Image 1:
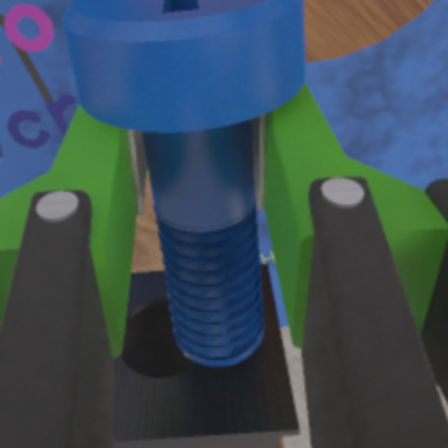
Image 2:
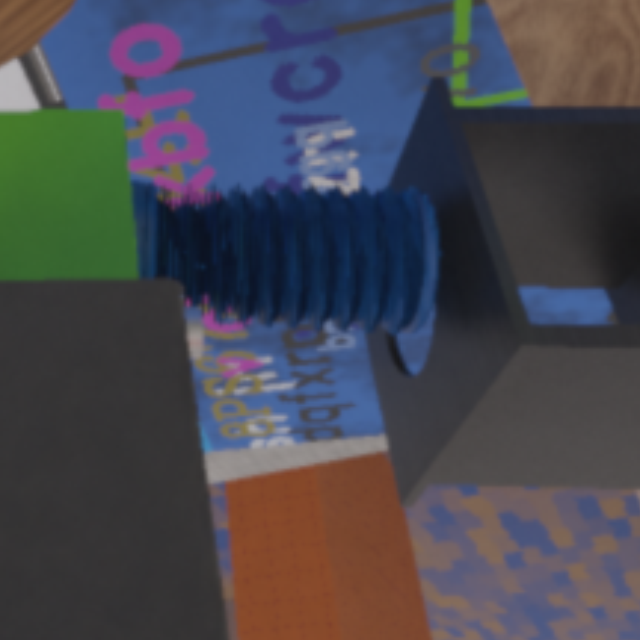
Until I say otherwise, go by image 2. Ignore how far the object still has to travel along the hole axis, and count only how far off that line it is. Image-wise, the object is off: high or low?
High
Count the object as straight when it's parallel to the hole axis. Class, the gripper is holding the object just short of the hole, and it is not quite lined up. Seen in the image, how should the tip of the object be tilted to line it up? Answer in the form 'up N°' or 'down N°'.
up 1.6°
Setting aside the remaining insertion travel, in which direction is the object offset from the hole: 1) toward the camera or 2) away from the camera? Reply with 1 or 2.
1
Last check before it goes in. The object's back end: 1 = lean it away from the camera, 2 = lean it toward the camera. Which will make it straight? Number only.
2
